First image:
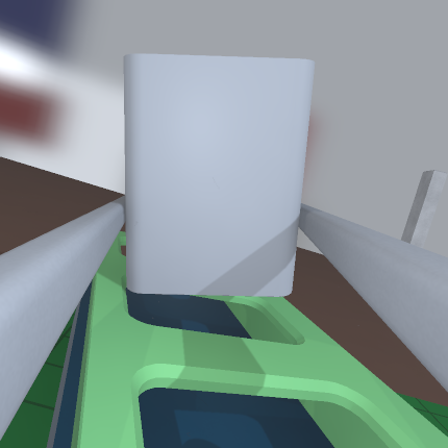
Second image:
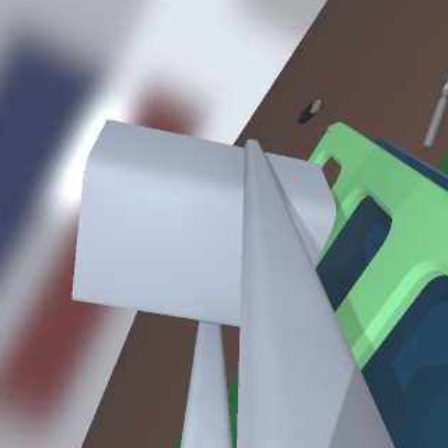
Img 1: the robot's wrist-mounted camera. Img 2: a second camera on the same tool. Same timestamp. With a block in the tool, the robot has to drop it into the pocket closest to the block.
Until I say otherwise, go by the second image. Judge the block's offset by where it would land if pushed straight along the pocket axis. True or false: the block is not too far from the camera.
False
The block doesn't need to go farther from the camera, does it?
No, it doesn't.
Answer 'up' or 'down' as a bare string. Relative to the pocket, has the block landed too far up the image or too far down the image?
up
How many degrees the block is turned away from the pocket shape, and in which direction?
13° clockwise
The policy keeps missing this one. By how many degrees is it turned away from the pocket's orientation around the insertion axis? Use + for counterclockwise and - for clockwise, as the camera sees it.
-13°
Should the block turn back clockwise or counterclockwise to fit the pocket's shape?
counterclockwise
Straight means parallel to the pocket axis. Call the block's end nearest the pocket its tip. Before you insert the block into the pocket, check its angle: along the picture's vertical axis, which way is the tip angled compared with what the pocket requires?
Up
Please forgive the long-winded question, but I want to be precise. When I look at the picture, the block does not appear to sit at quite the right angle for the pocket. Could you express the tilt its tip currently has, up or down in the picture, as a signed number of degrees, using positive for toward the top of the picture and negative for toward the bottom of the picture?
+15°
